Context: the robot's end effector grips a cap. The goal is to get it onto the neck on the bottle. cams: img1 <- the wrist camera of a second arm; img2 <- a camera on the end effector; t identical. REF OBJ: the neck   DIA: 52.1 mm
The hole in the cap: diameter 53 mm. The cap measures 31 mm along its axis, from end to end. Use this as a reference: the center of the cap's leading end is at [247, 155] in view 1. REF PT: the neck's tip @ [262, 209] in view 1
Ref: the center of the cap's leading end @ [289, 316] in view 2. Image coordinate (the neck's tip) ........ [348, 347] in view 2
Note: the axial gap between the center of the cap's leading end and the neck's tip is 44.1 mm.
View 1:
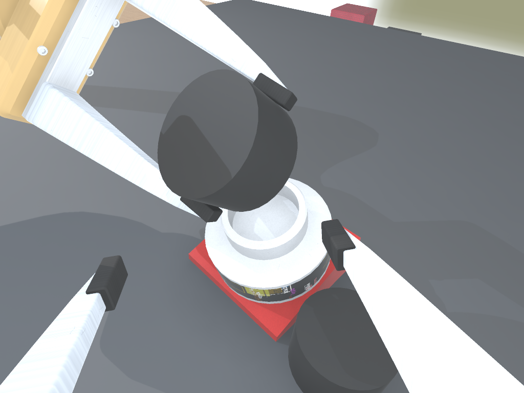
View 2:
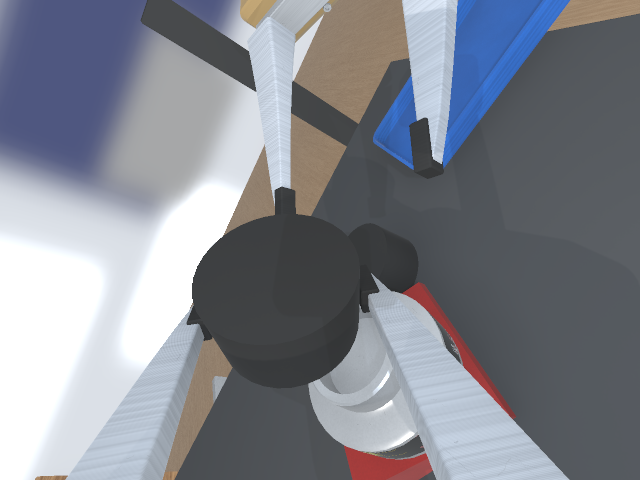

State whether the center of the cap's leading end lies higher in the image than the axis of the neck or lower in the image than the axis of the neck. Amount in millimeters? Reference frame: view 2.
2 mm lower
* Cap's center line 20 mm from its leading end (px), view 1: [220, 141]
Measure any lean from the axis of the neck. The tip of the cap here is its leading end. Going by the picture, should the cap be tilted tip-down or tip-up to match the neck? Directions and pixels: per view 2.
tip-up
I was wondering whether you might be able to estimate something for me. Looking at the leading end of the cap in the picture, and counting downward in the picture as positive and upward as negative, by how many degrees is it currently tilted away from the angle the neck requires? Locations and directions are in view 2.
+22°
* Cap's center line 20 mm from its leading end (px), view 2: [281, 287]
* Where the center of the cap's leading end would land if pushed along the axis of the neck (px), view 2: [348, 352]
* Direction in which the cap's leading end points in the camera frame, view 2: [0.08, 0.72, 0.69]
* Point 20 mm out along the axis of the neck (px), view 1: [257, 188]
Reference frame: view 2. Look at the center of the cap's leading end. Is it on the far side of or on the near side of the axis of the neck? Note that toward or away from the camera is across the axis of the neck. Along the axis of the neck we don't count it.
Near side
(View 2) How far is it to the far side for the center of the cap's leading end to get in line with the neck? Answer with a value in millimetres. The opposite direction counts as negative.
2
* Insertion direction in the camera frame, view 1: [0.15, 0.59, 0.80]
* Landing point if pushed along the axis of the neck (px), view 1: [260, 206]
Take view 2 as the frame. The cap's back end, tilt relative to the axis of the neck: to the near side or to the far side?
Near side
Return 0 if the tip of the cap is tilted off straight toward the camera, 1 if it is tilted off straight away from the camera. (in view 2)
1
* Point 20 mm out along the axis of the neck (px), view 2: [324, 332]
